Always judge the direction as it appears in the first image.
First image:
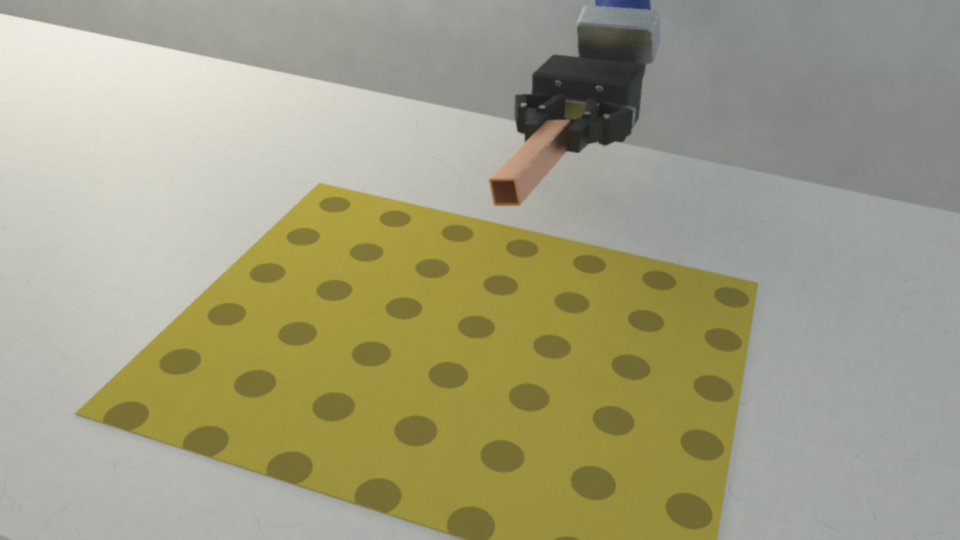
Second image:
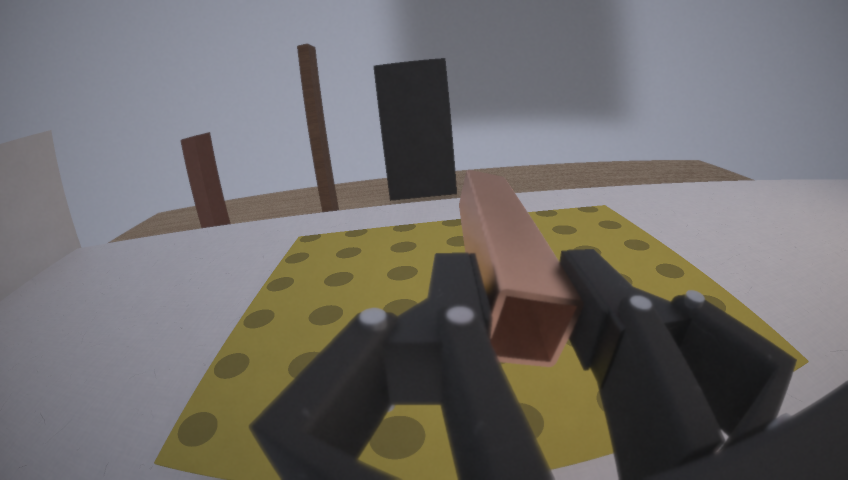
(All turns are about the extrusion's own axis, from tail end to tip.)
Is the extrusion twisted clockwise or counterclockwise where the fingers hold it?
counterclockwise
